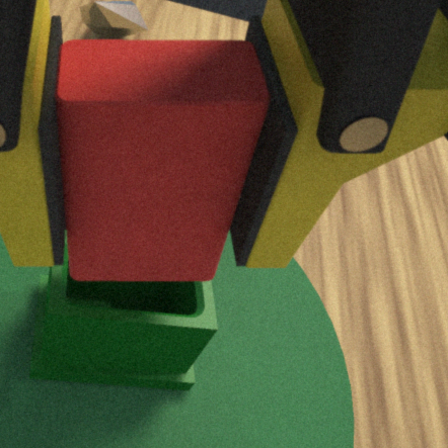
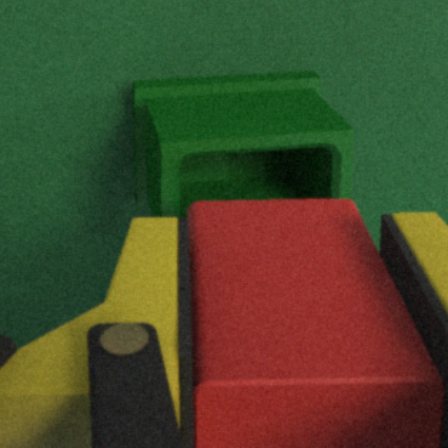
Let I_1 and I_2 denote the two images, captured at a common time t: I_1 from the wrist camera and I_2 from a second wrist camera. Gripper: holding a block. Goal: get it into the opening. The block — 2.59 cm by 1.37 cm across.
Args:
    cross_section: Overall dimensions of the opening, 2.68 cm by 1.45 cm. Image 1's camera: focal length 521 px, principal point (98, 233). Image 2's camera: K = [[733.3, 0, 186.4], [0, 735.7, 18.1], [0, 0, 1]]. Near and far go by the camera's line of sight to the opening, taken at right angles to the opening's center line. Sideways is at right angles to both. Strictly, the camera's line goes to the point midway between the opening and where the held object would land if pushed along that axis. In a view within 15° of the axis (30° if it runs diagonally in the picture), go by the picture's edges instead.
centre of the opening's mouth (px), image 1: (133, 276)
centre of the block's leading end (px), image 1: (140, 250)
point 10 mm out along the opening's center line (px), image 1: (144, 247)
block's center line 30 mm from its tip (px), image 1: (154, 124)
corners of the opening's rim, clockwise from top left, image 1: (69, 240), (193, 254), (200, 313), (65, 300)
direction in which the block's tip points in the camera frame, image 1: [0.00, 0.61, 0.79]
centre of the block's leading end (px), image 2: (271, 239)
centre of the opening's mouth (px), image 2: (258, 194)
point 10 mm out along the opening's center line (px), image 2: (275, 223)
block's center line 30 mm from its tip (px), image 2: (303, 375)
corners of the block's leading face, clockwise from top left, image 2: (187, 200), (356, 197), (352, 276), (188, 280)
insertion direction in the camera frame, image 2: [-0.17, -0.23, 0.96]
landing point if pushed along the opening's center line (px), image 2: (252, 204)
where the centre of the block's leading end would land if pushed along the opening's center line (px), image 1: (128, 283)
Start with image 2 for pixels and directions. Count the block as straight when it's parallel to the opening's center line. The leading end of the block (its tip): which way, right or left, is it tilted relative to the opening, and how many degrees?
Right, 8°
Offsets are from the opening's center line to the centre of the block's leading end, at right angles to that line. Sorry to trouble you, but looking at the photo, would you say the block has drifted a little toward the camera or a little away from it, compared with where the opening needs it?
away
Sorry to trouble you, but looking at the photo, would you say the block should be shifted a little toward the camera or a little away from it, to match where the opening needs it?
toward
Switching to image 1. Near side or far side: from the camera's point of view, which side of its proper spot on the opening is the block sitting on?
Near side
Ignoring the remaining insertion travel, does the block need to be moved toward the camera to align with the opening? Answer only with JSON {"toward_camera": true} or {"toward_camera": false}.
{"toward_camera": false}
